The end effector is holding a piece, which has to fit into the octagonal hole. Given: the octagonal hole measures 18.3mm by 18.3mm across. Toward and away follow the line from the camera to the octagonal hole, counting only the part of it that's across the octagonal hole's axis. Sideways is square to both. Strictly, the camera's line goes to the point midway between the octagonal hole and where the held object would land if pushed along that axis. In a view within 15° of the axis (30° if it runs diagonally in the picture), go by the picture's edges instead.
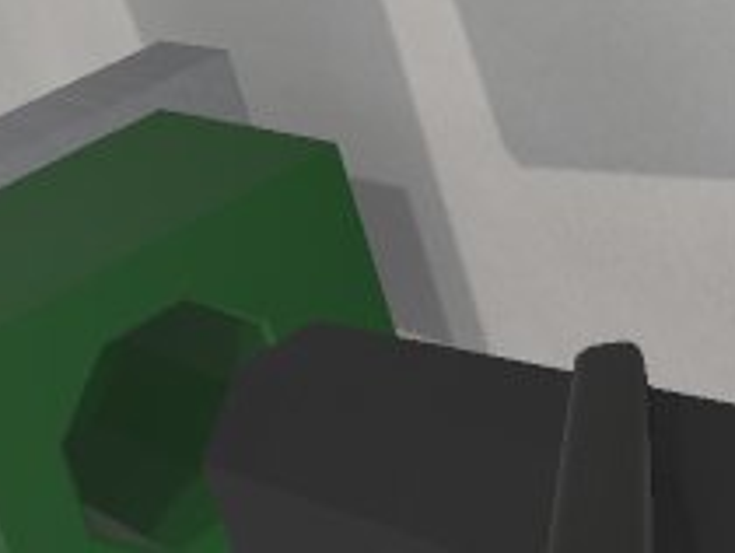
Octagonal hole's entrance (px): [183, 426]
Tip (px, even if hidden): [304, 442]
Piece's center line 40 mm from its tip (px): [632, 541]
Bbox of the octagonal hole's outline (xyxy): [70, 304, 286, 551]
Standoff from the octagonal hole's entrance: 12.1 mm
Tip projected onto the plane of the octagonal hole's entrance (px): [227, 409]

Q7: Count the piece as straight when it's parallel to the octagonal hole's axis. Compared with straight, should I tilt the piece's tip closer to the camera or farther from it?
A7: Closer to the camera.

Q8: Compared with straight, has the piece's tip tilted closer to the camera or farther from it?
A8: Farther from the camera.

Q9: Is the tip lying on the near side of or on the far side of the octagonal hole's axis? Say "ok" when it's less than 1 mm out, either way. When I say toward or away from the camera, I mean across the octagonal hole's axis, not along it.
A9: Far side

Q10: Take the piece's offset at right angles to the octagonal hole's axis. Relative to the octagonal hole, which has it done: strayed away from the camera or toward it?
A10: away

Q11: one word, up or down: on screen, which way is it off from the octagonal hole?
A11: up

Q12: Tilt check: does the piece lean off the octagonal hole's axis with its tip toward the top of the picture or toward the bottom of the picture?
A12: Down

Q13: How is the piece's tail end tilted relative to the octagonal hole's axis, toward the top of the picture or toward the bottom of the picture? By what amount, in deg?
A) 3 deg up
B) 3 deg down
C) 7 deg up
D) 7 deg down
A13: A
